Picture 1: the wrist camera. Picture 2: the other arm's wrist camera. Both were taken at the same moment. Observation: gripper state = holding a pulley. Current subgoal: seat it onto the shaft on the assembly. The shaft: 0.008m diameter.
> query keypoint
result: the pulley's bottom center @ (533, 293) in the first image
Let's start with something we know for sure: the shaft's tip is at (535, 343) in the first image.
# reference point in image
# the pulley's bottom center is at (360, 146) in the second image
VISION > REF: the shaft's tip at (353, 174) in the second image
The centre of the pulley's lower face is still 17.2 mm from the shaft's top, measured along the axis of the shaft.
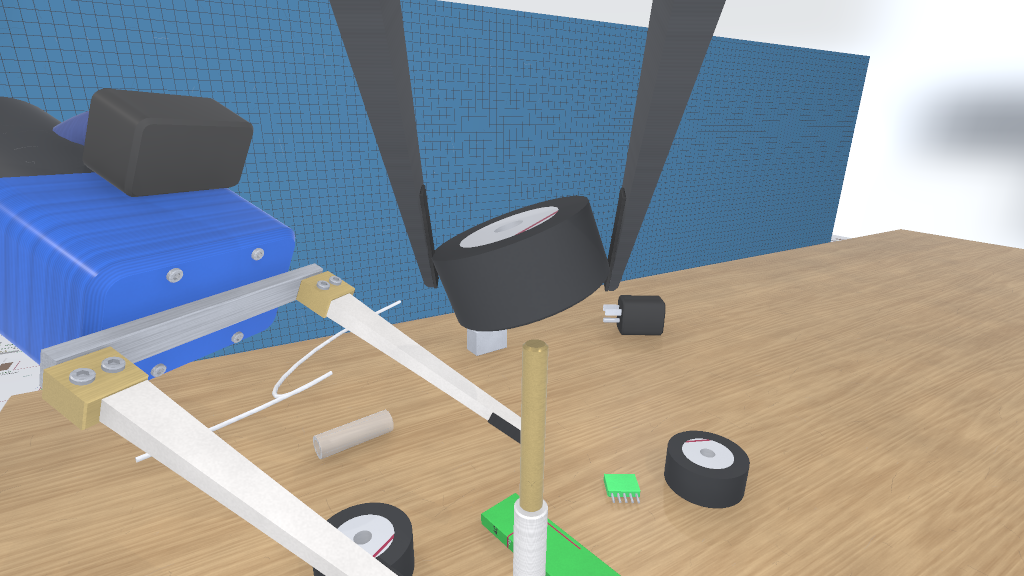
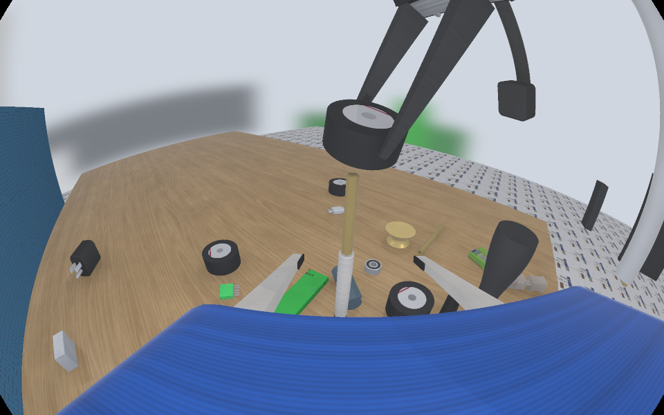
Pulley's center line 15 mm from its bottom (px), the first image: (515, 245)
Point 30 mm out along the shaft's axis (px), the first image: (538, 247)
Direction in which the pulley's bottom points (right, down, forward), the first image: [0.34, 0.89, 0.29]
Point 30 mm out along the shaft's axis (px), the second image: (356, 125)
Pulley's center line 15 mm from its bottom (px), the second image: (366, 124)
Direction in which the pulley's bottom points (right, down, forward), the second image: [-0.14, 0.67, 0.73]
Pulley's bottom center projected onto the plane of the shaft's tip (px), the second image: (358, 174)
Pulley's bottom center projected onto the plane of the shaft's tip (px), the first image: (531, 347)
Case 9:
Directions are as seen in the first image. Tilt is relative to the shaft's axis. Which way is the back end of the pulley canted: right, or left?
It's canted left.
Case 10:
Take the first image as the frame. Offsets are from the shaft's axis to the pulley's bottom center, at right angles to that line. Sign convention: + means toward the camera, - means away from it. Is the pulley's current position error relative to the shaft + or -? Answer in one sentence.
The error is +.
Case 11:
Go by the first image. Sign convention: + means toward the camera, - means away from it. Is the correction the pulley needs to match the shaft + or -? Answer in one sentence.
The correction is -.
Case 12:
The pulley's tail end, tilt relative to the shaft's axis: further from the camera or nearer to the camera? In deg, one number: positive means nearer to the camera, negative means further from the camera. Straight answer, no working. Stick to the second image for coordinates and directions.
19
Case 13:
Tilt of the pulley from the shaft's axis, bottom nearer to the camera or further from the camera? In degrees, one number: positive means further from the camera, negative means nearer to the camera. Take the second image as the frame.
19
